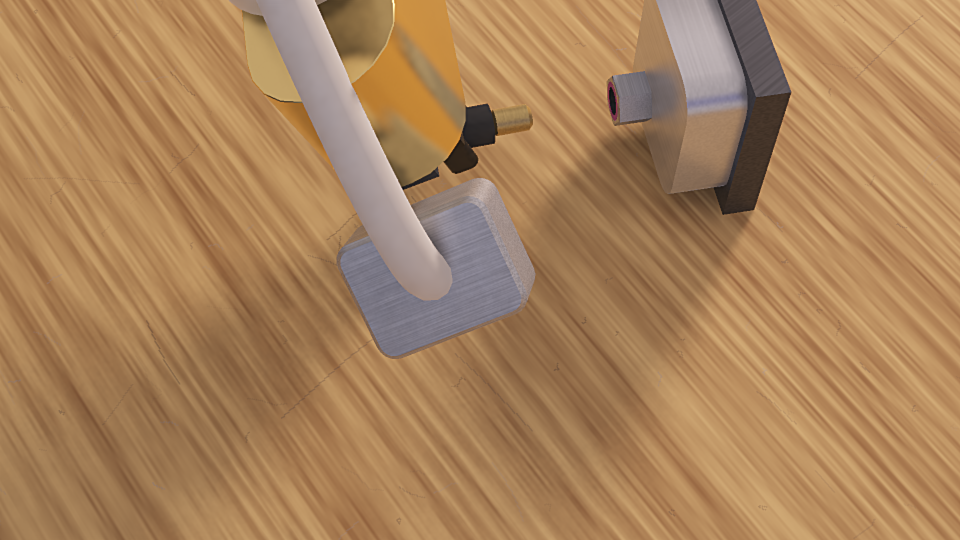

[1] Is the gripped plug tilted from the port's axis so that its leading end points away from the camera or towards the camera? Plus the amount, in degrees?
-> Away, 1°

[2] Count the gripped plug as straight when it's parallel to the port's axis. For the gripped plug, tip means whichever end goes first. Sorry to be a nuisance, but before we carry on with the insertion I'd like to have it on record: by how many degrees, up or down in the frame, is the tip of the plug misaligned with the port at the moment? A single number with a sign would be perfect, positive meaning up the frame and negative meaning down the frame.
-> +2°

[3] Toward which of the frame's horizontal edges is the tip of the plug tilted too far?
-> Toward the top edge
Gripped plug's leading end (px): (530, 116)
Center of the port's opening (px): (612, 101)
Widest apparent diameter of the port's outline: 29 px
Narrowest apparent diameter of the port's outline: 6 px
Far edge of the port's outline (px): (609, 101)
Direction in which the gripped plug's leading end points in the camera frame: [0.97, -0.19, 0.14]
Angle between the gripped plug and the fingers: 67°
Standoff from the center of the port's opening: 29.2 mm
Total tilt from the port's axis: 2°
